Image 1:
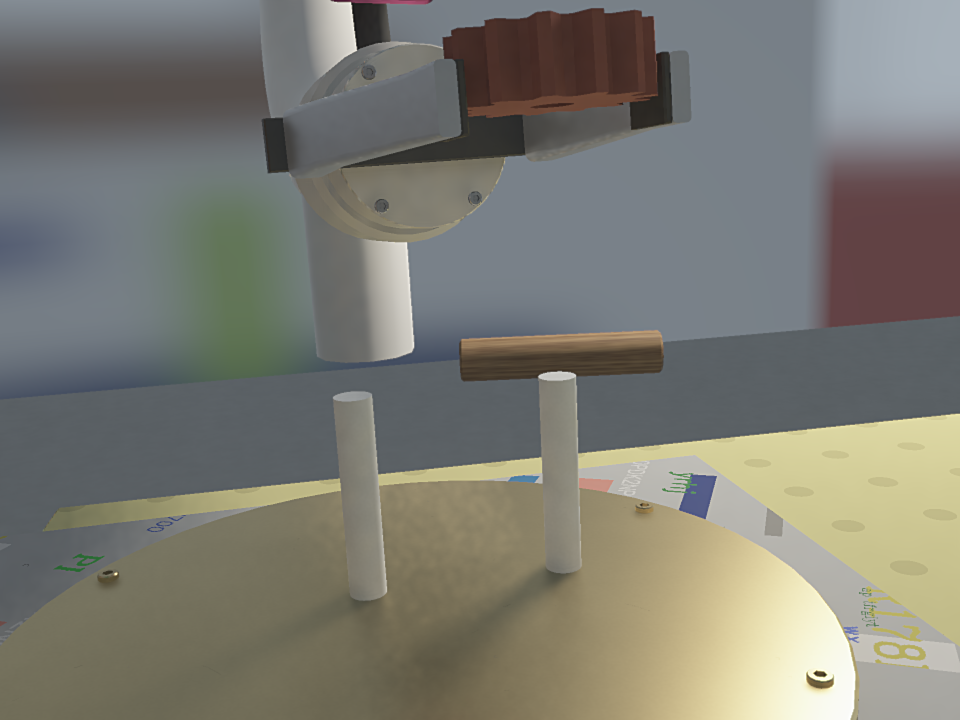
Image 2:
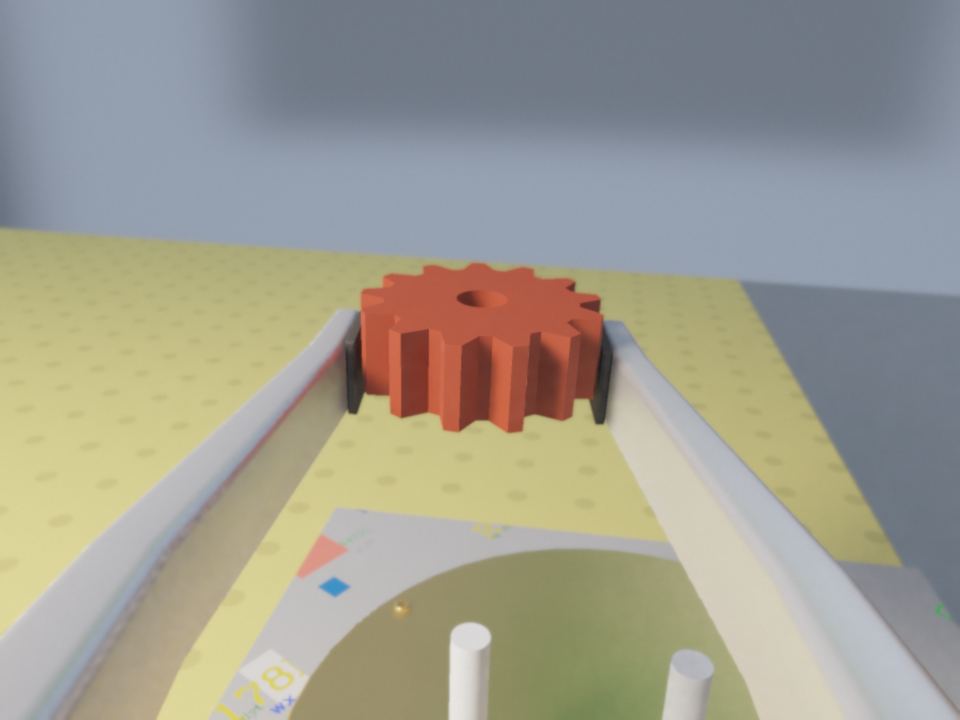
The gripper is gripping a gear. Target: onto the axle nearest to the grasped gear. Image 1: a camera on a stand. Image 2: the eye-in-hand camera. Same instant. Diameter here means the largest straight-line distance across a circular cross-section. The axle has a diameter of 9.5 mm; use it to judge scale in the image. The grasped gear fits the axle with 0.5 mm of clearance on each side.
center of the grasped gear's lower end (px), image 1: (552, 105)
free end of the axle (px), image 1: (557, 376)
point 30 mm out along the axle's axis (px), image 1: (553, 257)
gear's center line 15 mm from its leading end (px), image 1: (547, 39)
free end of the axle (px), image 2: (470, 636)
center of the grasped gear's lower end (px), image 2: (478, 375)
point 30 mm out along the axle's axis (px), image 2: (473, 529)
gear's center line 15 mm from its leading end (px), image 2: (481, 308)
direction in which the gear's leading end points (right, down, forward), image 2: [-0.04, 0.91, 0.41]
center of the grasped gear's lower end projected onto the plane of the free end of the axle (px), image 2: (471, 629)
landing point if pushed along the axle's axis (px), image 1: (561, 378)
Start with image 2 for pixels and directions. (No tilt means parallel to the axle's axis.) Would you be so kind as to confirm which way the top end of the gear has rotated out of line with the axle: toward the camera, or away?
Toward
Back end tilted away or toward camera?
toward
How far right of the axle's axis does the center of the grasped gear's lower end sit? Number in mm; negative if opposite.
0.1
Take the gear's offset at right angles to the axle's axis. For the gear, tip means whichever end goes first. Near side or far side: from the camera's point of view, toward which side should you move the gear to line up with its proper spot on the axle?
Near side
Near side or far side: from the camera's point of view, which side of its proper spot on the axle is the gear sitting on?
Far side
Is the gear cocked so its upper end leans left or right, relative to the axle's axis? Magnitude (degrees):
right, 1°
